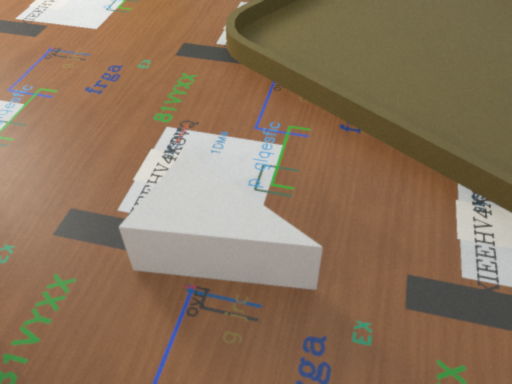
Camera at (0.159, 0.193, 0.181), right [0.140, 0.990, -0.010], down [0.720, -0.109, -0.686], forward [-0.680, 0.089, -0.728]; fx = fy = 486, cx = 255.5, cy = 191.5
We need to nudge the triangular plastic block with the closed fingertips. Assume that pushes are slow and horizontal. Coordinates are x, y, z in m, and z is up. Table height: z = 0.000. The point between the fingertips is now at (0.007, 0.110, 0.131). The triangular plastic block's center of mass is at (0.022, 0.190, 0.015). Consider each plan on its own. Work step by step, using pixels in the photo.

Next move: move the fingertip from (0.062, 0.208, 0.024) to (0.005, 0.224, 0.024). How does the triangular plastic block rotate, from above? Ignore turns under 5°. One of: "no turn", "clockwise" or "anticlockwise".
Center of mass: (209, 227)
Path: (264, 289) to (279, 179)
Looking along the push, its line passes 0.028 m right of the center of mass.
Pushing on the right turns it counterclockwise.
Answer: anticlockwise

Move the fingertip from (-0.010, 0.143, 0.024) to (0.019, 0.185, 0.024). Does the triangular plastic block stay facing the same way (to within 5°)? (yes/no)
Center of mass: (209, 227)
Path: (100, 173) to (195, 210)
The line of the push goes through the center of mass.
That leaves almost no lever to turn it.
Answer: yes

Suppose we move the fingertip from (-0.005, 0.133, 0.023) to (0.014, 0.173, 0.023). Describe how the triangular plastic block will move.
Center of mass: (209, 227)
Path: (78, 185) to (166, 206)
The line of the push goes through the center of mass.
That leaves almost no lever to turn it.
Answer: It slides along with almost no turn.
